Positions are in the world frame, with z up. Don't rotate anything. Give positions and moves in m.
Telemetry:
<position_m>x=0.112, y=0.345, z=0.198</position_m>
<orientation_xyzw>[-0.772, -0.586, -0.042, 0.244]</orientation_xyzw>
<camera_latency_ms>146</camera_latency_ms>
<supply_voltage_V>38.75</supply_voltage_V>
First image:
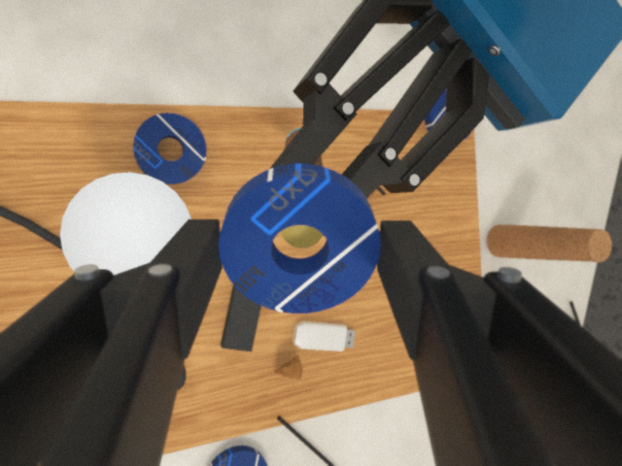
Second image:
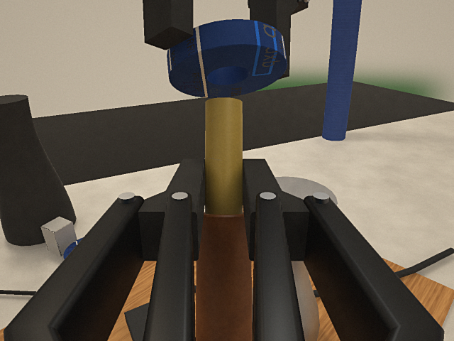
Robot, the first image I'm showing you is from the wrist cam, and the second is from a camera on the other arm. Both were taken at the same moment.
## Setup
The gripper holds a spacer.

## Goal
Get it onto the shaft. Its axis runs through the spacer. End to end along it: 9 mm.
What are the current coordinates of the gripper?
x=0.112, y=0.345, z=0.198
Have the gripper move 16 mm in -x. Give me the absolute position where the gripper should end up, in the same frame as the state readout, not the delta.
x=0.096, y=0.345, z=0.198
